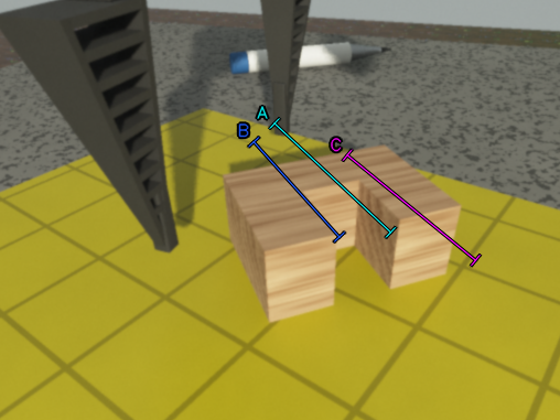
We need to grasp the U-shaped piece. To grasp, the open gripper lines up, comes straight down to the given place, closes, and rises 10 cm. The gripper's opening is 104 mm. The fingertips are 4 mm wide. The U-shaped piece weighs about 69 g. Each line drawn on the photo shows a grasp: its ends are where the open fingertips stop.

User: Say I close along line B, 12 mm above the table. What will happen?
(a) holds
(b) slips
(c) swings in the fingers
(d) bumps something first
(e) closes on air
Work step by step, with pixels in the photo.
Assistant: Open fingertips: (253, 141) and (339, 237)
Way in: clear.
The fingers overlap it by 20 mm from their tips.
Width at the pads: 24 mm
Once gripped, the pads press on it head-on.
Weight: about 69 g
Center of mass: (330, 220), 14 mm horizontally from the middle of where it's gripped
The pads can hold that.
Answer: a
